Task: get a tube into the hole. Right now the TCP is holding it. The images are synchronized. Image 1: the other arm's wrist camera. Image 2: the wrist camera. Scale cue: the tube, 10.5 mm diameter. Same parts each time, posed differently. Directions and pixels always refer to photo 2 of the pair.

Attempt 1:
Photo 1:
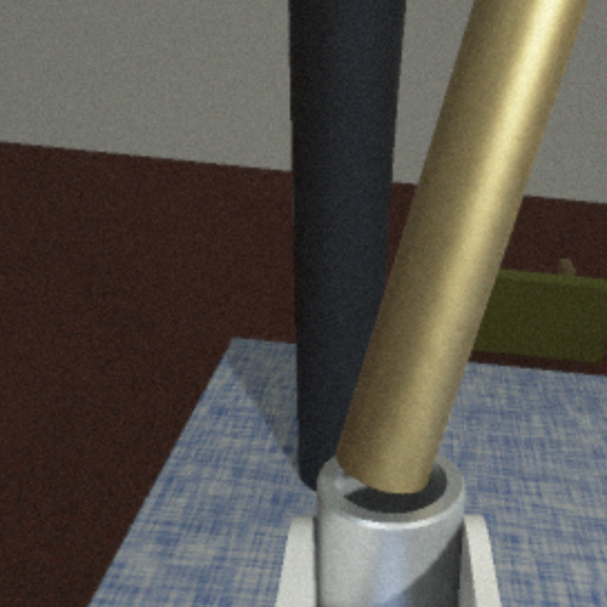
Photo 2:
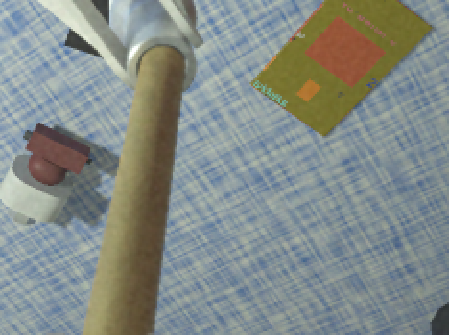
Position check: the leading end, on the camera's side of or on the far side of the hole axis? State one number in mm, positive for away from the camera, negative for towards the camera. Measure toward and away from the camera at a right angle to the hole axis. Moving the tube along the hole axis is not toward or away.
-1.7
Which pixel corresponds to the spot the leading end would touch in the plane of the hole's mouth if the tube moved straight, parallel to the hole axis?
[162, 61]

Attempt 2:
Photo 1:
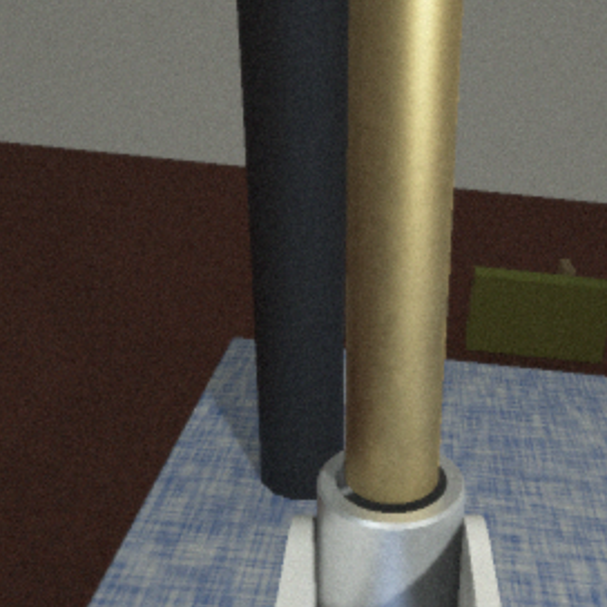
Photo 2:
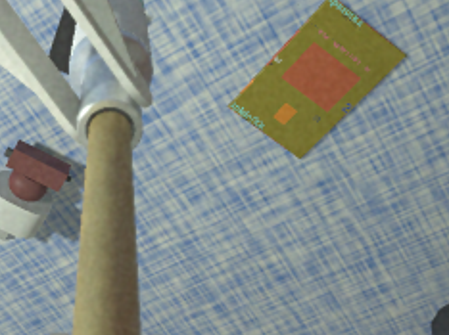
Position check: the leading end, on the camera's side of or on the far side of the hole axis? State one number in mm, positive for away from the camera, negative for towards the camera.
0.0
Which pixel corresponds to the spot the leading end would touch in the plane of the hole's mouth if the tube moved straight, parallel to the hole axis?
[110, 129]
